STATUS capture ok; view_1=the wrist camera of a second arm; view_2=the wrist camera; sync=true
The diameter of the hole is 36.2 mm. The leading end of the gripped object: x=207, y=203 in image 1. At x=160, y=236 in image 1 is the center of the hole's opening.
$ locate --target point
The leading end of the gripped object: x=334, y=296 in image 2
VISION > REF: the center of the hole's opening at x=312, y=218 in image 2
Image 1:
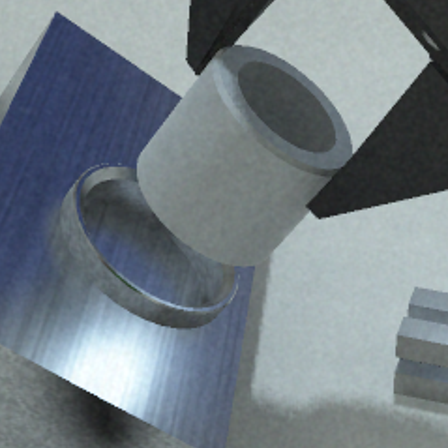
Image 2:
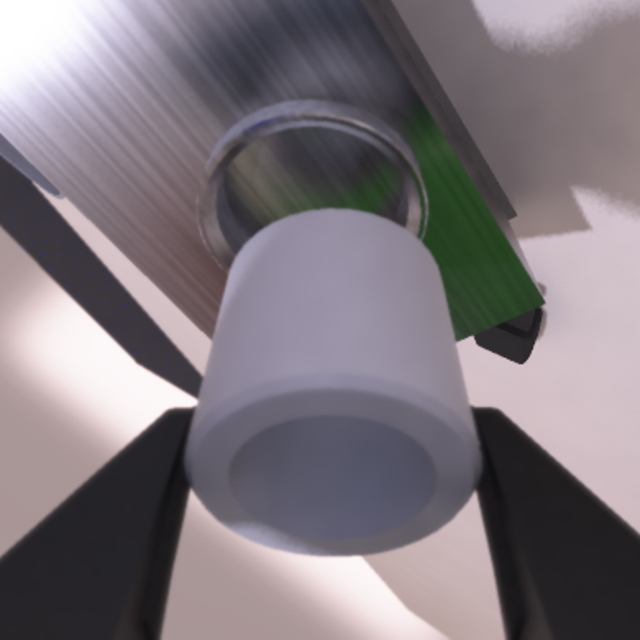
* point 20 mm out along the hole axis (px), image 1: x=209, y=178
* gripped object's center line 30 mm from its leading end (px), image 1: x=287, y=107
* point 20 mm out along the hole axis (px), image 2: x=307, y=294
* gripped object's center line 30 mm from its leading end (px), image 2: x=332, y=481
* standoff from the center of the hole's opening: 1.7 cm
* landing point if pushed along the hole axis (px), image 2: x=334, y=231
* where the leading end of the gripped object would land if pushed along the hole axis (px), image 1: x=164, y=253
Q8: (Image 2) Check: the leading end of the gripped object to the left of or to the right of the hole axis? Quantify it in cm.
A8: right, 0.4 cm
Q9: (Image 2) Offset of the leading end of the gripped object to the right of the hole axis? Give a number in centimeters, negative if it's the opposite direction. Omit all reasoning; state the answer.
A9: 0.4
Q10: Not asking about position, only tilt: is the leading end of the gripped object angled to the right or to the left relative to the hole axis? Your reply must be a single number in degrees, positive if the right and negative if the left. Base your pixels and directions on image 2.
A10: 1
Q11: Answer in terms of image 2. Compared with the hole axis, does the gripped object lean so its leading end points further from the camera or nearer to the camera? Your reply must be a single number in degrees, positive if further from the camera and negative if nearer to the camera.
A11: -1
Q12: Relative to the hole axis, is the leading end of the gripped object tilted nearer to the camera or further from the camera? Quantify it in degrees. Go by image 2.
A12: nearer, 1°
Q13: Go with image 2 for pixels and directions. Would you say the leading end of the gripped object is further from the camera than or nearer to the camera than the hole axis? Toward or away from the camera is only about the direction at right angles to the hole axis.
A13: further
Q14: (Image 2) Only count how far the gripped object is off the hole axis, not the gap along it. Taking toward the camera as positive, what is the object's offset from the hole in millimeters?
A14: -3 mm
